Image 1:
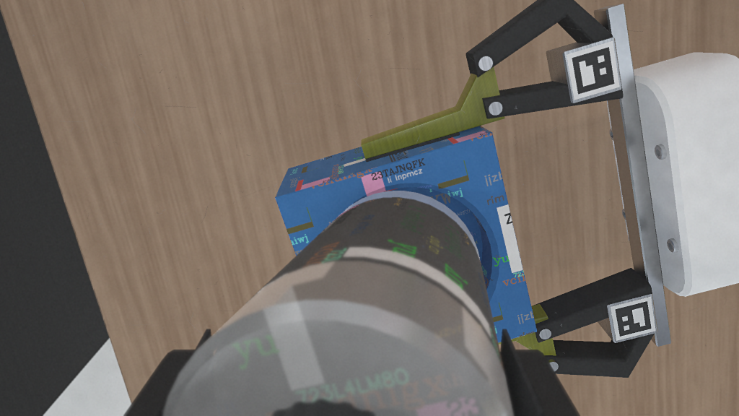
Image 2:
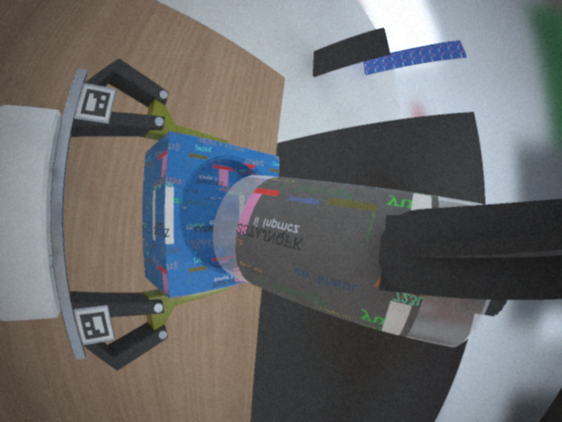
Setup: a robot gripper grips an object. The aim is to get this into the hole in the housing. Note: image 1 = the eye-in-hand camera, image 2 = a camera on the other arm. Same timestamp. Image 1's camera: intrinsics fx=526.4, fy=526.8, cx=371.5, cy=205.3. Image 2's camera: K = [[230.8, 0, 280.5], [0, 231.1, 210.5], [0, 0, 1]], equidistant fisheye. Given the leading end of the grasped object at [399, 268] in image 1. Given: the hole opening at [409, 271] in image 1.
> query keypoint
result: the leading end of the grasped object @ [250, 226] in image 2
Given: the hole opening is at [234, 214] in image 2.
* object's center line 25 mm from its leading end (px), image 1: [390, 294]
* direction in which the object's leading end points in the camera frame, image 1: [0.14, -0.17, 0.97]
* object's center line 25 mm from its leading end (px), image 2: [292, 237]
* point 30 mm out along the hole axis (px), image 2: [275, 214]
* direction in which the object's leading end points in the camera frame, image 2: [-0.83, -0.15, 0.54]
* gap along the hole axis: 9.5 mm
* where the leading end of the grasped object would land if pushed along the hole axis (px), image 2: [238, 225]
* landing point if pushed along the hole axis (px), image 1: [396, 257]
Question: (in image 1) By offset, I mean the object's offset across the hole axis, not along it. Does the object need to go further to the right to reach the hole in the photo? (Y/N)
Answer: Y
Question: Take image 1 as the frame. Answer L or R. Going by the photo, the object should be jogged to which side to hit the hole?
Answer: R
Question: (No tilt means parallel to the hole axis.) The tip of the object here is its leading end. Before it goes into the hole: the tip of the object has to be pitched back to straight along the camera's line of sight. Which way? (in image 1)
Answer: Toward the lens
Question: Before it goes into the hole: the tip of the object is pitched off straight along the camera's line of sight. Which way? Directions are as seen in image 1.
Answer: Away from the lens
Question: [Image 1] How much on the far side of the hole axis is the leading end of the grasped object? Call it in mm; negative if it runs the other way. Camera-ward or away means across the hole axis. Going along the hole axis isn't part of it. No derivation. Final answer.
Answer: -6.3
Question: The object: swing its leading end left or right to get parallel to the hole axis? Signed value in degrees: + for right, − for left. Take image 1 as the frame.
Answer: -9
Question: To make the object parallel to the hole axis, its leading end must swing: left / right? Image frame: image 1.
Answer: left
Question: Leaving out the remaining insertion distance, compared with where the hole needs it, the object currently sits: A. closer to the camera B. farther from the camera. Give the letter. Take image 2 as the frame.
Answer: B
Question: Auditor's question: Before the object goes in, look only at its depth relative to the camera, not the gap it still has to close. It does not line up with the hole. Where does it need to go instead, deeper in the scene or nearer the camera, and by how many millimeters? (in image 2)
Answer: Nearer the camera, 3.3 mm
